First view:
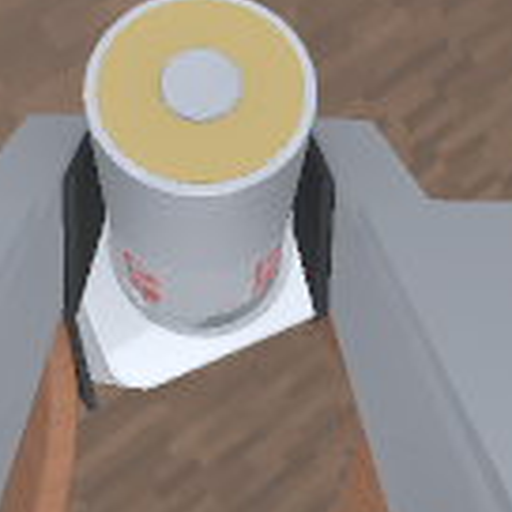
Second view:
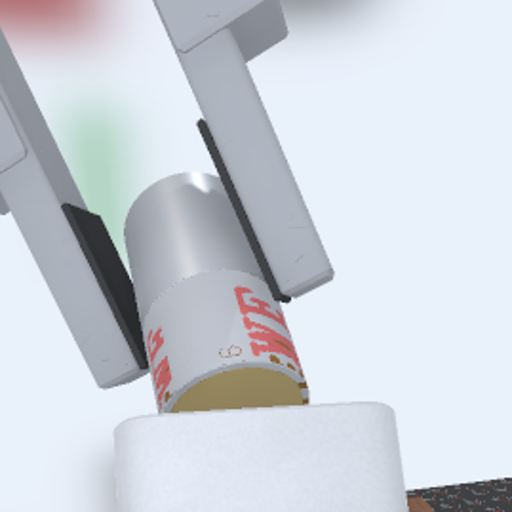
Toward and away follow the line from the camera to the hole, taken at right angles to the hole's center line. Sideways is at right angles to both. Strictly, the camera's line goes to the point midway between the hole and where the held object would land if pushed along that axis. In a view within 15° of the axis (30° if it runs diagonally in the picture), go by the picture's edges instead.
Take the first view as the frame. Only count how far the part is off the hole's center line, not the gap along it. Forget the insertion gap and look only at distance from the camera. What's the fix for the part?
Move it away from the camera.
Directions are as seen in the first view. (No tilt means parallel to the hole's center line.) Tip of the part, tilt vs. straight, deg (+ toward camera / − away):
-6°
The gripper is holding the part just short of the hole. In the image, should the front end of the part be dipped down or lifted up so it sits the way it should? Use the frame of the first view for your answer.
up
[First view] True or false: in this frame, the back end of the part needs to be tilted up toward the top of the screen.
False
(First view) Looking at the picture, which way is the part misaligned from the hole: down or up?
Up
